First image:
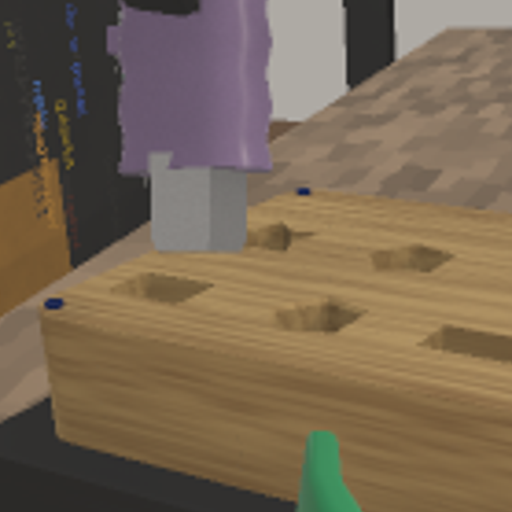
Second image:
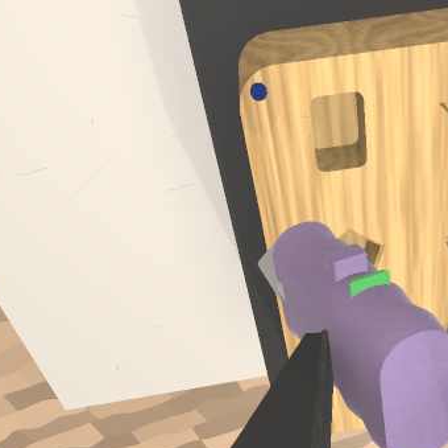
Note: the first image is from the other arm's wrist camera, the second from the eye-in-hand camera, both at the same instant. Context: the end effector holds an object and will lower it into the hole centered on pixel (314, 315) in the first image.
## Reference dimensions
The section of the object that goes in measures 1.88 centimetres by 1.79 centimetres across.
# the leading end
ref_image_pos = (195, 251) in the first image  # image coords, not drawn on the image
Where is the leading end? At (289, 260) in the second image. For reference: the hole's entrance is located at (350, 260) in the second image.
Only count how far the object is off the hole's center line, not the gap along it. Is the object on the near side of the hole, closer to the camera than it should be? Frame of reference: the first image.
Yes
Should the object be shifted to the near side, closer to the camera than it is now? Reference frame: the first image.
No
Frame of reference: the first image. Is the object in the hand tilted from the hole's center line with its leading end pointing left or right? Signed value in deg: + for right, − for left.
-4
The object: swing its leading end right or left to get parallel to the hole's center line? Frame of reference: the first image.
right
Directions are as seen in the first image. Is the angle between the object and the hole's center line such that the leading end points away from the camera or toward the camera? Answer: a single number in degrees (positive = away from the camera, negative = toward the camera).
-19
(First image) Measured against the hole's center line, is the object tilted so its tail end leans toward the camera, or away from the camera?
away
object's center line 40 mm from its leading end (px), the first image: (193, 39)
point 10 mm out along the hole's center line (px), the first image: (311, 268)
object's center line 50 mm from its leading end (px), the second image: (373, 350)
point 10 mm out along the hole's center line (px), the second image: (355, 279)
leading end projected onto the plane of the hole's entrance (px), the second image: (285, 228)
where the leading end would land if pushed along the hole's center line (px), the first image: (203, 333)
